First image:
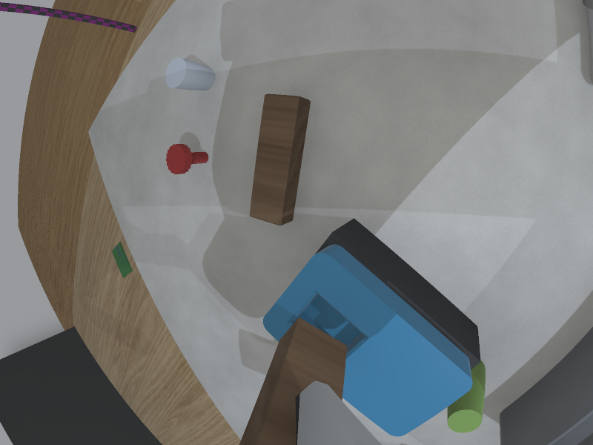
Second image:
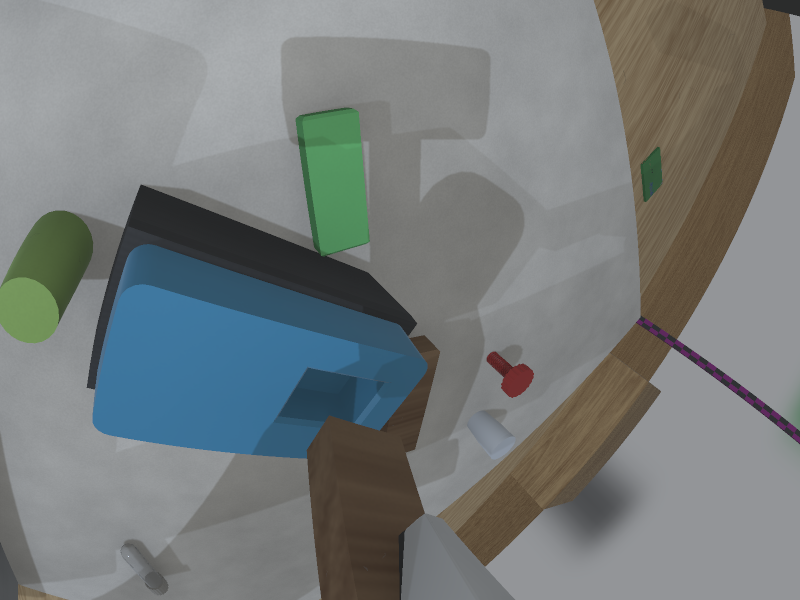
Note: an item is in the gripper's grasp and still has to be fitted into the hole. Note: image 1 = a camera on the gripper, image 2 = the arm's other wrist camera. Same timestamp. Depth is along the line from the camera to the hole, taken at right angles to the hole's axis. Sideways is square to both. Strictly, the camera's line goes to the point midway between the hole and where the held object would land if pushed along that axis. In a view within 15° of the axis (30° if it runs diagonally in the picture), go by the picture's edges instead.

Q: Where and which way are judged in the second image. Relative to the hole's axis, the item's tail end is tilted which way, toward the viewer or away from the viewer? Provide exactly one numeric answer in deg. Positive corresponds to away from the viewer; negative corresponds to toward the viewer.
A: -13
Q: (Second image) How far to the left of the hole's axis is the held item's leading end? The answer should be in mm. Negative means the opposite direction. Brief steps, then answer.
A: Tip at (353,441), hole at (334,402)
Gap along the axis ≈ 13.1 mm
Pushed straight in, it lands at (336,406)
Its miss has a component of 0.9 px to the right
Scale that way ≈ 3.5 px/mm
Offset = 0.9 / 3.5 = 0.3 mm
Answer: -0.3
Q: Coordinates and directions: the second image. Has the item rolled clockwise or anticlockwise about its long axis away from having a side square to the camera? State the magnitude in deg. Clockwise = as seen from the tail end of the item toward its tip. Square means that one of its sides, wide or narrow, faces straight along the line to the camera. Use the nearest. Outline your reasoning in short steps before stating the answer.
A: Across its tip, its midline runs from (320,431) to (384,449)
Square to the camera, that would run from (317,447) to (389,435)
So it's rolled about 35° clockwise
Answer: 35° clockwise
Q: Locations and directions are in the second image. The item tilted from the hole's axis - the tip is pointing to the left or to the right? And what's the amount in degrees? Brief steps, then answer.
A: Tip at (353,441)
30 mm back along its center line: (372,537)
If it were straight, that would be at (402,538)
The difference has a component of 25.3 px to the left
At about 4.45 px/mm, that's 25.3 / 4.45 = 5.7 mm
Its tail end leans asin(5.7 / 30) = 11° that way, so its tip points to the right
Answer: 11° right
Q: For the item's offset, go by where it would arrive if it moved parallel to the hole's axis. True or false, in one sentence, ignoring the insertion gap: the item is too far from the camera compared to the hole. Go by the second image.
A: True, it is too far from the camera.
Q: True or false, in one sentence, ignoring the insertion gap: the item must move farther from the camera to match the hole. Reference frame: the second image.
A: False, it must not move farther from the camera.
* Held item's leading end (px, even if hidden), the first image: (313,341)
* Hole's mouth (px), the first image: (325,331)
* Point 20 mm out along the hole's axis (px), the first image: (307,354)
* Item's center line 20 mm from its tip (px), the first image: (304,379)
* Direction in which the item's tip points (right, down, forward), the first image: [0.19, -0.30, 0.93]
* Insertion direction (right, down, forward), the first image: [0.40, -0.12, 0.91]
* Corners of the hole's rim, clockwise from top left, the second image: (309,371), (386,385), (354,427), (279,419)
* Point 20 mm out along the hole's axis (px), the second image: (360,459)
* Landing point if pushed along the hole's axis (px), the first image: (324,327)
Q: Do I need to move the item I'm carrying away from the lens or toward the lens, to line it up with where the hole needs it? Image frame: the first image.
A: I need to move it away from the lens.
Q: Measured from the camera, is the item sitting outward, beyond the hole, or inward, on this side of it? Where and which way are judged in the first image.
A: Inward
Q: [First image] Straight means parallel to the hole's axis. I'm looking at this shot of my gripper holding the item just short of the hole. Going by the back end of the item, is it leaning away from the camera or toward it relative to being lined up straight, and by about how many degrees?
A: Away from the camera, 3°
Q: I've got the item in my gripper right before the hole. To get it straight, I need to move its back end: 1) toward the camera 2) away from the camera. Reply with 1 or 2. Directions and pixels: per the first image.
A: 1
